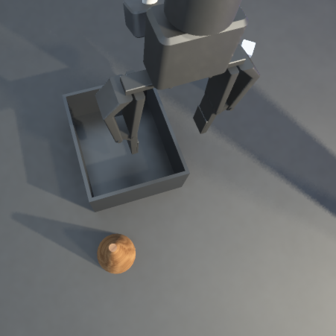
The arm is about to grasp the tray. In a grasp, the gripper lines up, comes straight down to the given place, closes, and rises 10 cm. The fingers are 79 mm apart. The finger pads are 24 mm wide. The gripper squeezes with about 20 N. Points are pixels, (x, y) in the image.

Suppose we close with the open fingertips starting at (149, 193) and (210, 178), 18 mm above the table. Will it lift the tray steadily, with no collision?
No
